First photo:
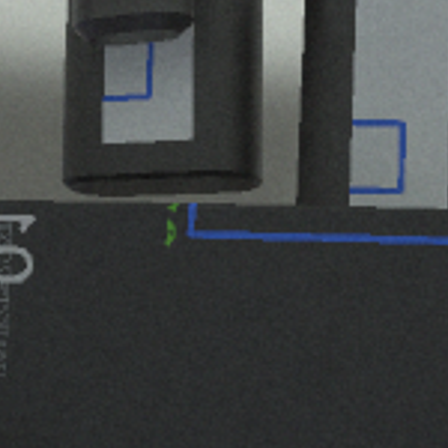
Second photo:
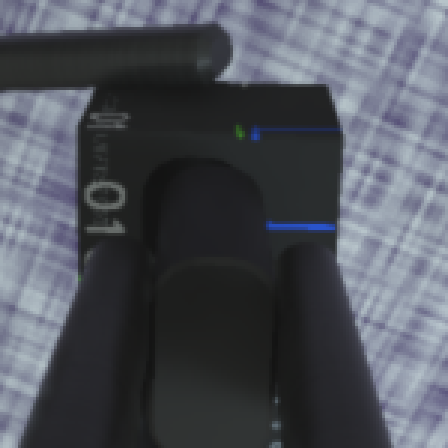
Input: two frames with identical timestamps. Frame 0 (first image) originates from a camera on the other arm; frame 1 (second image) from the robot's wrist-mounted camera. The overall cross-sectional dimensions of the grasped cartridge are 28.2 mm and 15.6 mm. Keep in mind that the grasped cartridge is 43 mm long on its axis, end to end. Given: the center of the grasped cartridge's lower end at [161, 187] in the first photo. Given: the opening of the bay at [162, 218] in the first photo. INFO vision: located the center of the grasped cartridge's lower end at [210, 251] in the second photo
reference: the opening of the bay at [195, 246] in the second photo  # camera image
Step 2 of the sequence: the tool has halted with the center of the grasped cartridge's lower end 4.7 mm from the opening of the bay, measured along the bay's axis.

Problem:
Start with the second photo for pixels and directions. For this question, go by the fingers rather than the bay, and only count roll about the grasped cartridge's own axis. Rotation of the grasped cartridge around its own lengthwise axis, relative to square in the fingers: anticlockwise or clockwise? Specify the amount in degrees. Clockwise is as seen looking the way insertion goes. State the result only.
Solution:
0°

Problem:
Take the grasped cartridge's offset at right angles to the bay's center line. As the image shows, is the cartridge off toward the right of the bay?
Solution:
Yes

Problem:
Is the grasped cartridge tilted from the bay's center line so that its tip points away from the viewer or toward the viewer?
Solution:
away

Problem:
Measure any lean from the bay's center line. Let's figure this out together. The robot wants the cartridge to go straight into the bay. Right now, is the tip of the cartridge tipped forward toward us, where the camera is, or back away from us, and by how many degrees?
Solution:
Back away from us, 3 degrees.

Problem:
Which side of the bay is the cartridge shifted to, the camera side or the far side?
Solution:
The camera side, 1 mm.

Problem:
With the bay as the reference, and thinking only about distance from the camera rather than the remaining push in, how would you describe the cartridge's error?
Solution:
Closer to the camera than the target
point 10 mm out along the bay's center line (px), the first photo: [166, 146]
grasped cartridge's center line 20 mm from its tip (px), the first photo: [164, 49]
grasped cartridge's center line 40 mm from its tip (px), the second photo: [212, 358]
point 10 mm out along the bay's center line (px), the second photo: [193, 270]
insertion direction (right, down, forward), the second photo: [0.02, -0.32, 0.95]
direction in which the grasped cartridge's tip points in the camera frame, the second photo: [0.00, -0.27, 0.96]
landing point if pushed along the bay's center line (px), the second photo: [211, 240]
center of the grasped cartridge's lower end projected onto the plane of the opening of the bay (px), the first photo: [160, 220]
